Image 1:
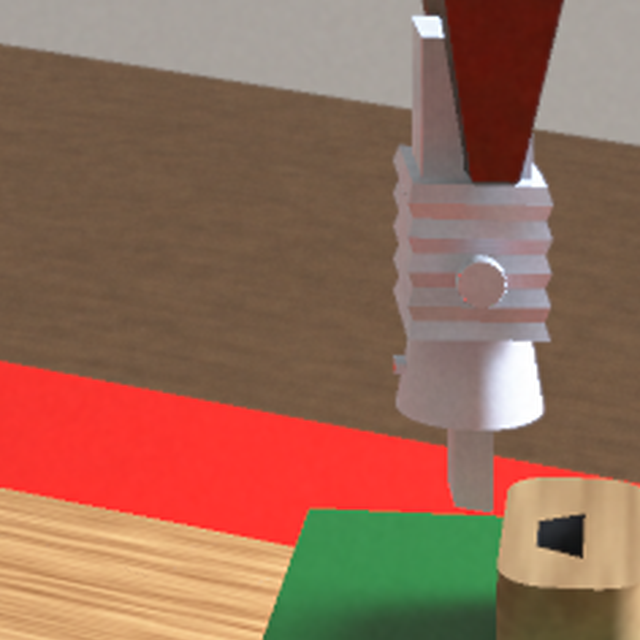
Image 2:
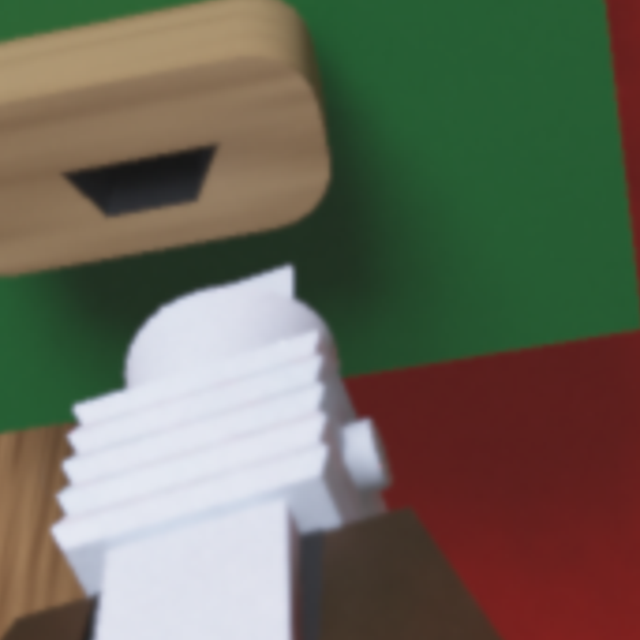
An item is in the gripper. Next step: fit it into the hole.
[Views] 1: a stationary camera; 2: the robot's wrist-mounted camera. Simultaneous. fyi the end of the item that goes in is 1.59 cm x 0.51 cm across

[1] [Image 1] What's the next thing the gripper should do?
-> Turn the item 9 degrees clockwise, as seen from its back end. Move the item 13 mm right and 7 mm farther from the camera. Then push it straight in.
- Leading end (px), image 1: (468, 495)
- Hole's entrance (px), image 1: (560, 534)
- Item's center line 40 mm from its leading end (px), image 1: (470, 222)
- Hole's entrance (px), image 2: (145, 184)
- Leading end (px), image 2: (233, 304)
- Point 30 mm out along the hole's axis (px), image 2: (127, 318)
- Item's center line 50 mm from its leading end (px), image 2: (225, 603)
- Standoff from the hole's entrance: 8 mm
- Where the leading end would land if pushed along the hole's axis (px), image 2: (234, 269)
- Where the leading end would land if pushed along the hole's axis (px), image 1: (468, 549)
